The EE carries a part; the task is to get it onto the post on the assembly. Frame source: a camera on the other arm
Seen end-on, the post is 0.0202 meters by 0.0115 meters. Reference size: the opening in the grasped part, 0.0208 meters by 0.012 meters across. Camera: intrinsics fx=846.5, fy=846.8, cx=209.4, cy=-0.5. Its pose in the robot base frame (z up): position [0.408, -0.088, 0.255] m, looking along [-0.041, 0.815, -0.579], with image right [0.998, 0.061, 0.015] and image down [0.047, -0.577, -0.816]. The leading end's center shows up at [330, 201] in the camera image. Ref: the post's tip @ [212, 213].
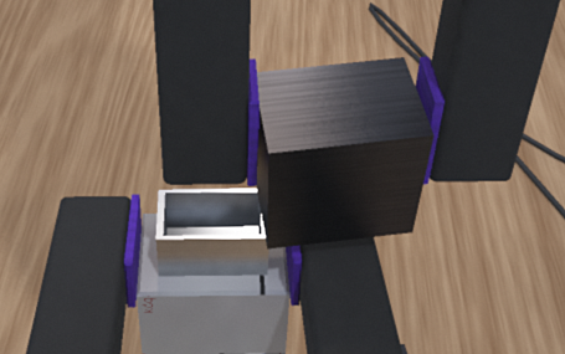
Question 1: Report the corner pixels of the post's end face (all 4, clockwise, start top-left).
[158, 189], [265, 188], [269, 237], [155, 239]
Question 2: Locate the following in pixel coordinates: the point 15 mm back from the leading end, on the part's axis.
[335, 149]
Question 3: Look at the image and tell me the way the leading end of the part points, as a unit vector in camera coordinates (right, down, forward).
[0.04, 0.74, 0.67]
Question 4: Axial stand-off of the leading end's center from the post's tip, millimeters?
4.1 mm
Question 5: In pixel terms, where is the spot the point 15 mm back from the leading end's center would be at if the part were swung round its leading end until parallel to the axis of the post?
[336, 141]
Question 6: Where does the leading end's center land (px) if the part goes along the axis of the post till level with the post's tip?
[328, 216]
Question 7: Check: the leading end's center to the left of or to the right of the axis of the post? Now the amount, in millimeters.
21.2 mm right
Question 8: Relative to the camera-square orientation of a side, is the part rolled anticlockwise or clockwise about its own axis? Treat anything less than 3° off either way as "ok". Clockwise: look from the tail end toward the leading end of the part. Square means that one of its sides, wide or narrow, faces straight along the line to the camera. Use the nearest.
anticlockwise
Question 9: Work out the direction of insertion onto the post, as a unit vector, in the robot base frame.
[0.02, 0.01, -1.00]
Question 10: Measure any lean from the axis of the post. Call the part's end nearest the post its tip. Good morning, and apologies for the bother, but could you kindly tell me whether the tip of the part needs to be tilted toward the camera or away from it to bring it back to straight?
Toward
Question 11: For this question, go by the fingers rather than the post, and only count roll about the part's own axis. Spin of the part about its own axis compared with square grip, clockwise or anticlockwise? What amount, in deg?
6° anticlockwise
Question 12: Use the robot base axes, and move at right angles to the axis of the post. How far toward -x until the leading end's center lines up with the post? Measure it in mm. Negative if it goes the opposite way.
21.2
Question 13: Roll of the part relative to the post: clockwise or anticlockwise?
anticlockwise
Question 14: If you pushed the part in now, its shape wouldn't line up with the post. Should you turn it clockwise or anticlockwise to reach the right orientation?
Turn it clockwise.
